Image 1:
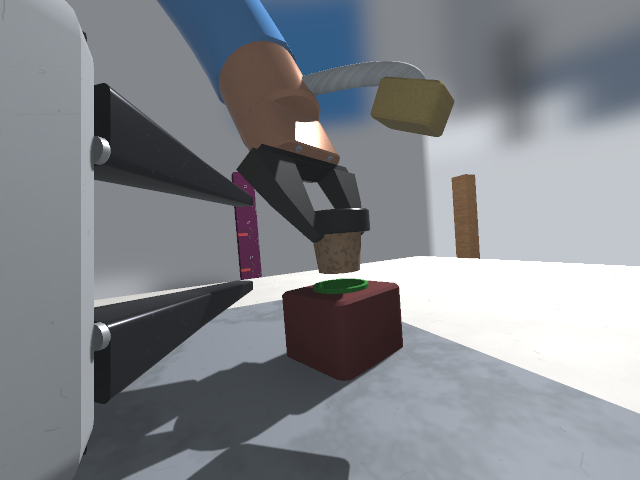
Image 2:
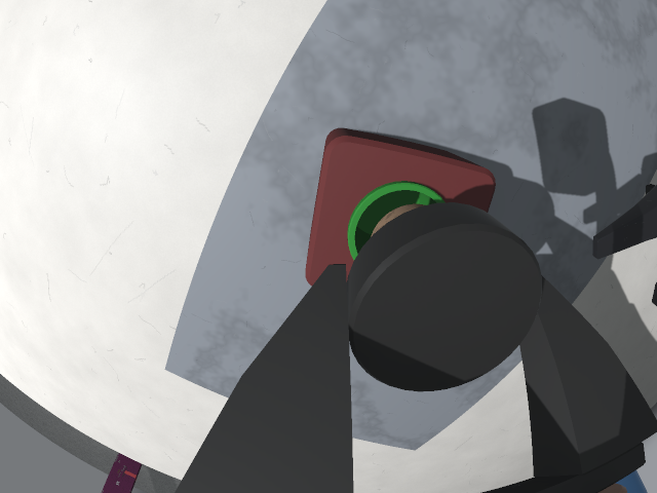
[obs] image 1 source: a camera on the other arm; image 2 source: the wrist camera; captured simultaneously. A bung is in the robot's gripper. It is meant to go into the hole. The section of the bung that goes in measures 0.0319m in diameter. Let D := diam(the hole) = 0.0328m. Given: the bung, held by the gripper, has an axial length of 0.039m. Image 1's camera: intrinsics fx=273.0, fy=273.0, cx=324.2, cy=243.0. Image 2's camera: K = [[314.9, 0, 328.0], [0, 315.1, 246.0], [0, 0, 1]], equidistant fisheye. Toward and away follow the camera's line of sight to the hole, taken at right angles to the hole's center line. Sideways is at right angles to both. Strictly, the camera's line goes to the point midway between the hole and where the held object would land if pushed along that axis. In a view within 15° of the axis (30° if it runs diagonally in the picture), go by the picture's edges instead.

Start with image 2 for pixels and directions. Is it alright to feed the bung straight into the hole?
Not yet. Shift the bung 1.4 mm left. Then slide it straight in.
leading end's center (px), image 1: (339, 270)
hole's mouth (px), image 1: (340, 283)
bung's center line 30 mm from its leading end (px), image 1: (335, 225)
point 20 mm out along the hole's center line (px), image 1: (338, 253)
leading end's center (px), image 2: (412, 245)
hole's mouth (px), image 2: (402, 236)
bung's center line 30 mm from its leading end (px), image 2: (441, 300)
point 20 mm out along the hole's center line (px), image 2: (417, 265)
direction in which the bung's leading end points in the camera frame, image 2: [0.00, -0.42, 0.91]
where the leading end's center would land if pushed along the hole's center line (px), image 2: (406, 234)
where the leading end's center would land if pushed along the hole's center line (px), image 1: (340, 283)
